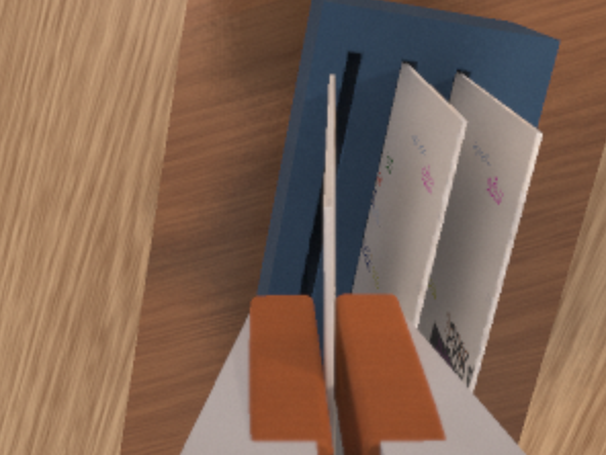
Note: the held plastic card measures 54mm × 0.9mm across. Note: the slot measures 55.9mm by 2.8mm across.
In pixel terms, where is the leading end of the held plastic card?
(332, 208)

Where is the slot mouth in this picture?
(328, 183)

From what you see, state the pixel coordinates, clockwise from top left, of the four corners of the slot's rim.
(348, 51), (362, 54), (310, 304), (298, 302)

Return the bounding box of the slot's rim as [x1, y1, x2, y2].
[298, 51, 362, 304]

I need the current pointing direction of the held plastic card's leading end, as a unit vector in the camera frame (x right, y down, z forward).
[0.14, -0.25, 0.96]

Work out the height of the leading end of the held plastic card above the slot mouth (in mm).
11.4

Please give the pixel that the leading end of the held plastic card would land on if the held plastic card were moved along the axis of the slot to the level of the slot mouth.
(328, 192)

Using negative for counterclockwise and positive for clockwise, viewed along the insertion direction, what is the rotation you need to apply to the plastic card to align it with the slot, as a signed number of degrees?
+11°

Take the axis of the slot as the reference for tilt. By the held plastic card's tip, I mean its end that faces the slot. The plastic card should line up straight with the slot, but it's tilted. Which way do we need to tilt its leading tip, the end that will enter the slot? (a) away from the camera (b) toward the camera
b

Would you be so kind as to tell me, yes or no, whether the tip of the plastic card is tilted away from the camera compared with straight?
Yes

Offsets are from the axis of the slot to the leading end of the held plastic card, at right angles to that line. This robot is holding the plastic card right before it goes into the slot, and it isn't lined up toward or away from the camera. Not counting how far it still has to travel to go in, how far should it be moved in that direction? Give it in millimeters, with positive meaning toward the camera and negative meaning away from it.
+1.9 mm

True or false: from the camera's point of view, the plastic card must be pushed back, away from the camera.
False

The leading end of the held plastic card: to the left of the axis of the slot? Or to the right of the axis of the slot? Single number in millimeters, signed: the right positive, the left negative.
-0.5

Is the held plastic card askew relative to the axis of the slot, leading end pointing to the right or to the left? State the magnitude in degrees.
4 degrees right

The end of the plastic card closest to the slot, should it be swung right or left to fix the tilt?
It should be swung left.

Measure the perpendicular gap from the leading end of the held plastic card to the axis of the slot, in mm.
2.0
